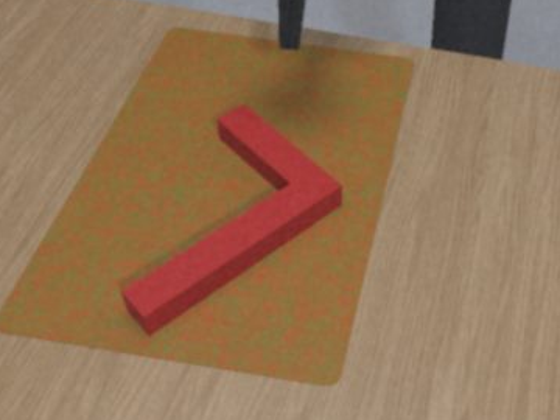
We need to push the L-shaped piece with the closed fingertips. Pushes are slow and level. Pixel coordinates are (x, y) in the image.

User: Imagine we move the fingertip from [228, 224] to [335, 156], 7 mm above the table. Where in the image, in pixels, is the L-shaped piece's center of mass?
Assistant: [250, 209]

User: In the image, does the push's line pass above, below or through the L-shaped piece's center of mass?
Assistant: Through it

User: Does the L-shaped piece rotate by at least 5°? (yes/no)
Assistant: no
